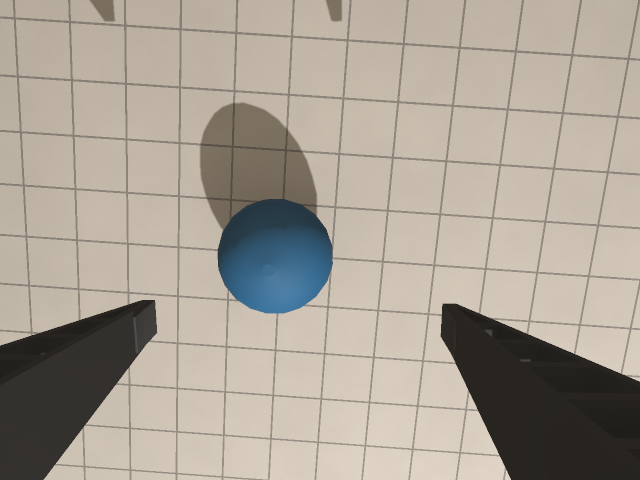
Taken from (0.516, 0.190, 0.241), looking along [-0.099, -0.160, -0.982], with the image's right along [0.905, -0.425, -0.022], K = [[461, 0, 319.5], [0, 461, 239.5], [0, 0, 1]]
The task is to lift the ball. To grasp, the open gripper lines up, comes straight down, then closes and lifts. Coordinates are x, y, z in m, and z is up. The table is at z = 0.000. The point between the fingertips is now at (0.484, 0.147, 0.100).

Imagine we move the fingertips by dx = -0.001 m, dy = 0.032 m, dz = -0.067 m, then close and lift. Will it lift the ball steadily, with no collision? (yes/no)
no
